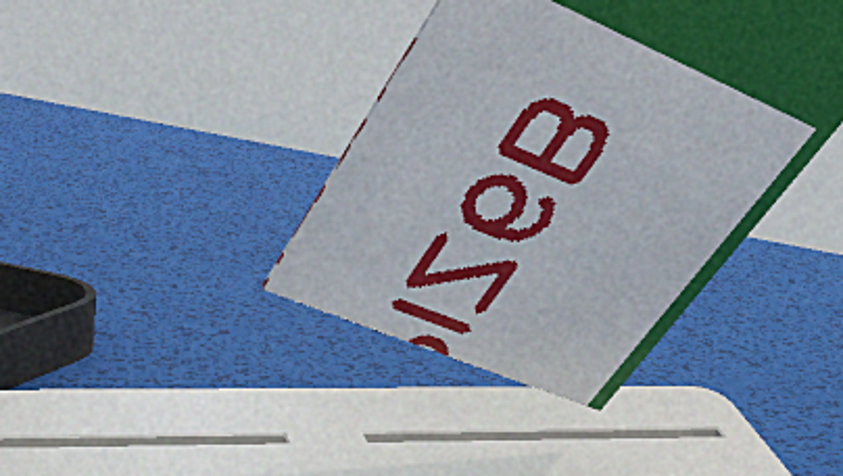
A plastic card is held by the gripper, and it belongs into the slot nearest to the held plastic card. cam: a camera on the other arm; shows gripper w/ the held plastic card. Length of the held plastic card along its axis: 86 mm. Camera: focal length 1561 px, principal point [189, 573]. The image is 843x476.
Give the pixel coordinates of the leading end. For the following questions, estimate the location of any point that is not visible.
[439, 352]
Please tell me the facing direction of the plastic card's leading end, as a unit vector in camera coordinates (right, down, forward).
[-0.45, 0.66, 0.61]
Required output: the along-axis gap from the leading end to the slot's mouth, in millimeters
13.7 mm
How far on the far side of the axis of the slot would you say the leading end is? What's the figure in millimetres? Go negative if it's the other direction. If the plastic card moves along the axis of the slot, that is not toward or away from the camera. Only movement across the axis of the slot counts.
-10.4
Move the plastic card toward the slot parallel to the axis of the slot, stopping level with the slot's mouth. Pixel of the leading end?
[415, 436]
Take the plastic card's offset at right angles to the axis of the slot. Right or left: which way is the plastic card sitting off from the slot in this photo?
left
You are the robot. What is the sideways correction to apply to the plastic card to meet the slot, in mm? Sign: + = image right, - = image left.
+17.5 mm
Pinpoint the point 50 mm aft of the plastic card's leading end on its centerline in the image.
[678, 23]
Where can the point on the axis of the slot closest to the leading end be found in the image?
[577, 351]
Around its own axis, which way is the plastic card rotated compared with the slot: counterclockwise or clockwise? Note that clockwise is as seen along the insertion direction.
Clockwise
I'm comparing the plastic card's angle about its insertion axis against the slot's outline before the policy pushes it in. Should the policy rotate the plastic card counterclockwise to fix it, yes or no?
Yes.
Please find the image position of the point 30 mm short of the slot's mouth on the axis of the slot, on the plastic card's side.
[613, 244]
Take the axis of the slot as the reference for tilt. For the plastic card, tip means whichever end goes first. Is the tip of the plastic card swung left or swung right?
It's swung left.
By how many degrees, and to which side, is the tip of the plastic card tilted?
19° to the left
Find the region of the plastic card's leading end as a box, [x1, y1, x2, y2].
[271, 289, 592, 409]
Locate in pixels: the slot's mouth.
[548, 434]
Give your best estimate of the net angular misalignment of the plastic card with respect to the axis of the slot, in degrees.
19°
